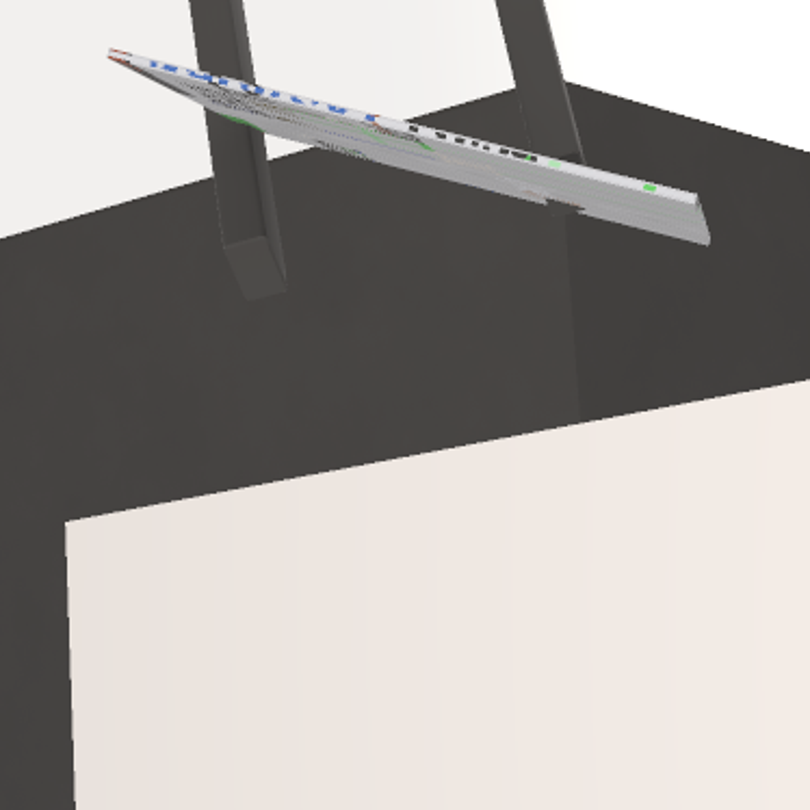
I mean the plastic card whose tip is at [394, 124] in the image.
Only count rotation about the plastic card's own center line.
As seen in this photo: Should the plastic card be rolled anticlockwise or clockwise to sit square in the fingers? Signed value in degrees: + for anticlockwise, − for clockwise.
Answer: 30

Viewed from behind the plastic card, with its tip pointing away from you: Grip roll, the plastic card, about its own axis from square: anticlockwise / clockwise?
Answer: Anticlockwise

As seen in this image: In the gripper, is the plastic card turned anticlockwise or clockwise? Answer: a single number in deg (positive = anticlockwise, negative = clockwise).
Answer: -30
